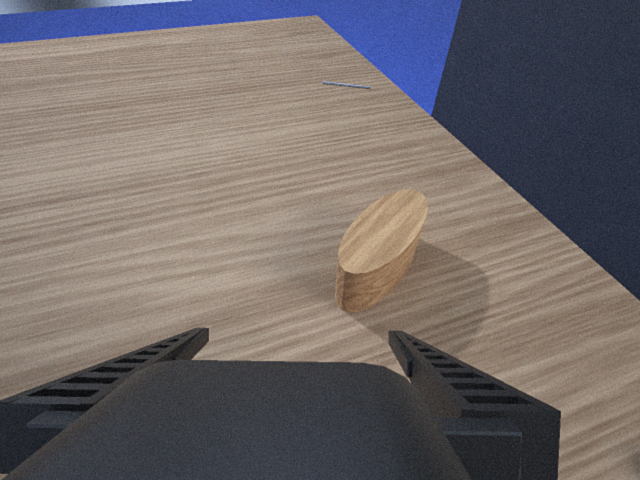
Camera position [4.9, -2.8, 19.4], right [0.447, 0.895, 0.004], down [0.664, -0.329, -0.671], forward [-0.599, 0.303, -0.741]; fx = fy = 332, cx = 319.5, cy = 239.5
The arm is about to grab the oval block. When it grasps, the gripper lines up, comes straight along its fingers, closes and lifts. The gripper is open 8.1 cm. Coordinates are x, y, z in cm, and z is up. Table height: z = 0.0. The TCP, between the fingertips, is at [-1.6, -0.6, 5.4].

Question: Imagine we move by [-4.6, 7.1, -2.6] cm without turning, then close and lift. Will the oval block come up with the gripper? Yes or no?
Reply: Yes

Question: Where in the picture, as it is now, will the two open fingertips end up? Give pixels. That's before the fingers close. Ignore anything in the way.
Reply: [309, 249] and [432, 251]

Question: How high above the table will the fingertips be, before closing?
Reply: 2.7 cm

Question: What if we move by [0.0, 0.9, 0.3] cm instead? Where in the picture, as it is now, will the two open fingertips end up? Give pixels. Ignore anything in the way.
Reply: [227, 323] and [406, 325]

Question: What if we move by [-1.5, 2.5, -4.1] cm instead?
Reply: [261, 328] and [397, 330]
